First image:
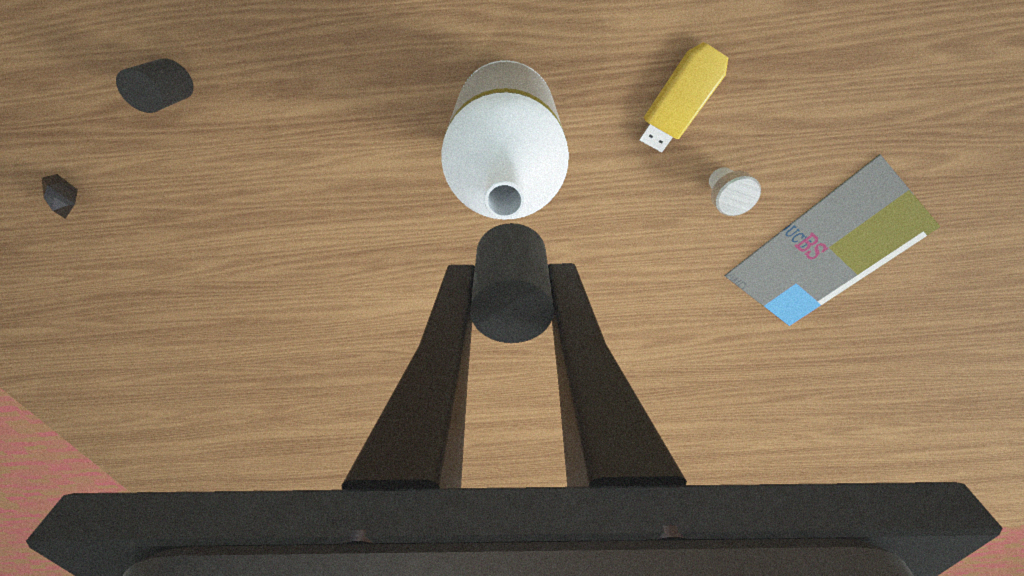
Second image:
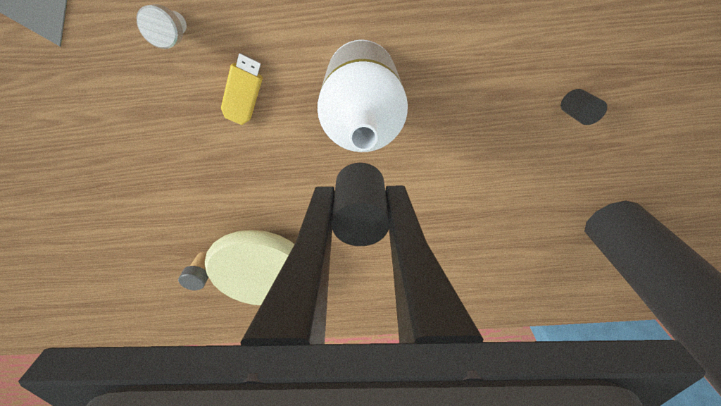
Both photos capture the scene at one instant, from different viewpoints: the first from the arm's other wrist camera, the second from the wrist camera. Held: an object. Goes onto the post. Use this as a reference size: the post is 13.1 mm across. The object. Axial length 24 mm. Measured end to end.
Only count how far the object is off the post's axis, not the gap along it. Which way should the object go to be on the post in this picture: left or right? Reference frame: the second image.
right
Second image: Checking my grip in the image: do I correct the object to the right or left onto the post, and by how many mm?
Right, 2.0 mm
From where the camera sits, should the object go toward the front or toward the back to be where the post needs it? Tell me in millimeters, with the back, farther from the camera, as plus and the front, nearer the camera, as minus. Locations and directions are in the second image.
-1.8 mm
